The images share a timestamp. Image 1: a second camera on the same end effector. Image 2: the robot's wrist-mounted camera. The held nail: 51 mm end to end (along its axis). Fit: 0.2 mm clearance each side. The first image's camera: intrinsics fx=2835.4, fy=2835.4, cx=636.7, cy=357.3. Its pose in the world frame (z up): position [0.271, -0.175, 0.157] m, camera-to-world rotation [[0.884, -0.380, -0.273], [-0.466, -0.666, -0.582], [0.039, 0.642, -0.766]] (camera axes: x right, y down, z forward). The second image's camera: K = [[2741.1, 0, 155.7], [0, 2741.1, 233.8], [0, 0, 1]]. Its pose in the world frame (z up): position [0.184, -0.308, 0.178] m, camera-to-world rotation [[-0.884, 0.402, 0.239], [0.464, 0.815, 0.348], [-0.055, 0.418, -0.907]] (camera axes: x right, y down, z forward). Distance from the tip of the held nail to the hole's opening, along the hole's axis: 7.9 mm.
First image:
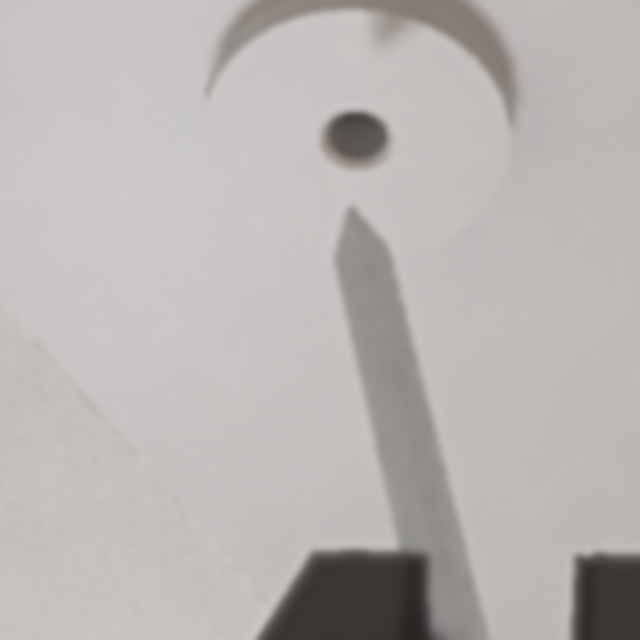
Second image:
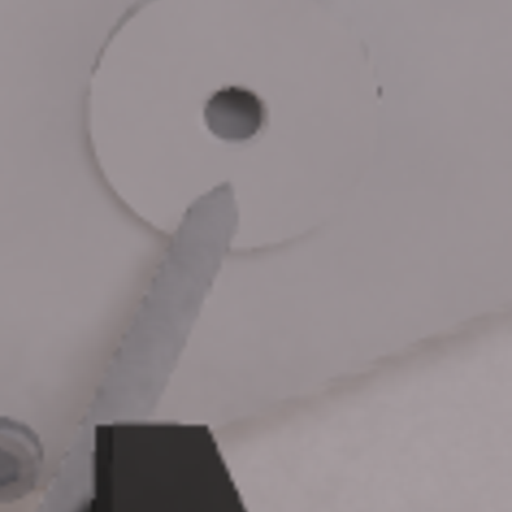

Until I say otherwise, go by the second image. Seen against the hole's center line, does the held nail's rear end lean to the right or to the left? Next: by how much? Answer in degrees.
10 deg left

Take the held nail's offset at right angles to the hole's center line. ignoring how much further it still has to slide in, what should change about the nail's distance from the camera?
make it closer

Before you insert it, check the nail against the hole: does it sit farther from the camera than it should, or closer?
Farther

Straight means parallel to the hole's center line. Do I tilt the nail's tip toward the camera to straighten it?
No.

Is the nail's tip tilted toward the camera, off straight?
Yes.
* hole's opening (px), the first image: (357, 139)
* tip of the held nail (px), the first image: (350, 209)
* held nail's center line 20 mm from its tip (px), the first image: (404, 432)
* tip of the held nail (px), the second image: (229, 184)
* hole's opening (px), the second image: (233, 117)
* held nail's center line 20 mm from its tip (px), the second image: (150, 349)
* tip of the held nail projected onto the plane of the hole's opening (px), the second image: (233, 131)
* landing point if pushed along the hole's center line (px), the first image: (356, 126)
